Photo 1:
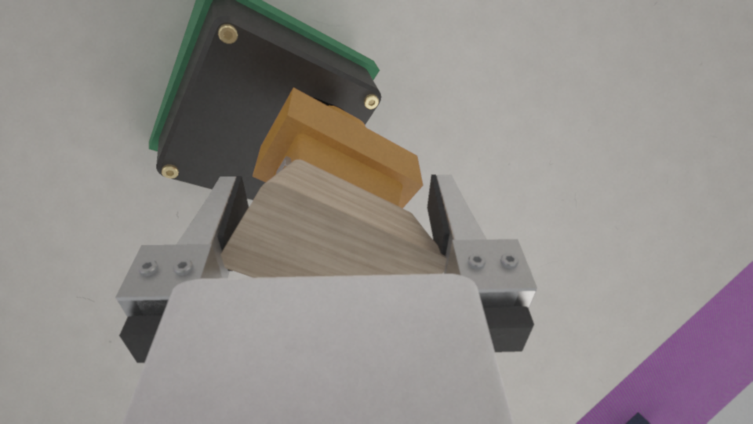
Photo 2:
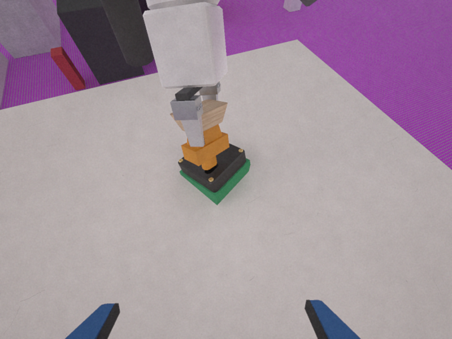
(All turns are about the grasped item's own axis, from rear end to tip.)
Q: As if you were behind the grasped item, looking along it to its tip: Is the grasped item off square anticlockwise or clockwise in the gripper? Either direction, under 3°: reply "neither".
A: Clockwise

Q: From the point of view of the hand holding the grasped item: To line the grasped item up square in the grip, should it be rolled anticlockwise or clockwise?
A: Anticlockwise

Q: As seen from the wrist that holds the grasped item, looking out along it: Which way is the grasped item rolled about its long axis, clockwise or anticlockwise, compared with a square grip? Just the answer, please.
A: Clockwise

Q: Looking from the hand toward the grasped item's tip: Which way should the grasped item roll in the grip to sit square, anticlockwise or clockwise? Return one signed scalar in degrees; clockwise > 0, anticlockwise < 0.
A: -32.0
